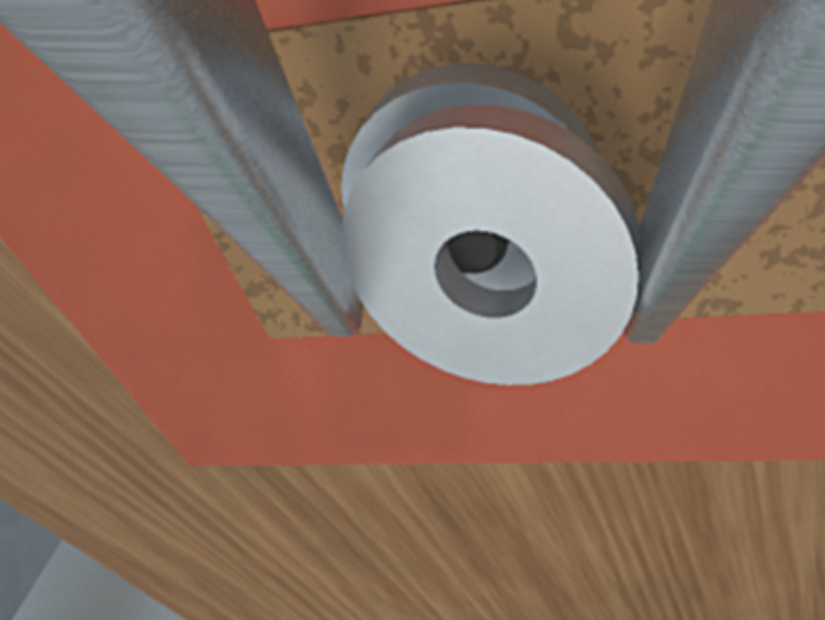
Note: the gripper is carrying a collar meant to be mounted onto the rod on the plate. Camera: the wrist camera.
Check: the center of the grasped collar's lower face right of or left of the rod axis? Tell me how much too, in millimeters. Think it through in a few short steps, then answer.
Leading end at (496, 248), rod at (464, 245)
Gap along the axis ≈ 4.0 mm
Pushed straight on, it lands at (498, 236)
Its miss has a component of 31.2 px right
Scale that way ≈ 5.41 px/mm
Offset = 31.2 / 5.41 = 5.8 mm
Final answer: Right, 5.8 mm

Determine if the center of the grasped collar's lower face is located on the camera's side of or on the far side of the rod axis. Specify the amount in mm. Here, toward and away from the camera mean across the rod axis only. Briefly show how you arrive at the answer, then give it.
Leading end at (496, 248), rod at (464, 245)
Gap along the axis ≈ 4.0 mm
Pushed straight on, it lands at (498, 236)
Its miss has a component of 17.8 px towards the camera
Scale that way ≈ 4.52 px/mm
Offset = 17.8 / 4.52 = 3.9 mm
Final answer: Camera's side, 3.9 mm

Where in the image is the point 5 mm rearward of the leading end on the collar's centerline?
(489, 264)

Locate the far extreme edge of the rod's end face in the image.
(459, 270)

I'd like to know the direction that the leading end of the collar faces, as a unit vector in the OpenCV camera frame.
[0.21, -0.72, 0.66]

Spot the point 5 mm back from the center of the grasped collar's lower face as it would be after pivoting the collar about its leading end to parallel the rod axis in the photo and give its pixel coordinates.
(492, 265)
